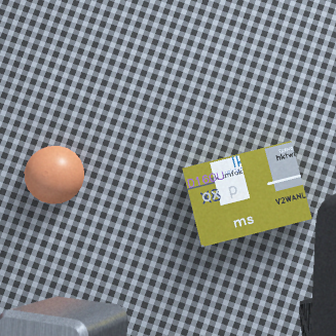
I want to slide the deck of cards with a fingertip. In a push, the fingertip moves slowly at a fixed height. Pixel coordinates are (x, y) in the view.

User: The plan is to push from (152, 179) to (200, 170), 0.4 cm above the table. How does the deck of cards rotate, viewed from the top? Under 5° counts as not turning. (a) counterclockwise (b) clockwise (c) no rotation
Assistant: b

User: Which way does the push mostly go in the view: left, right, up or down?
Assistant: right
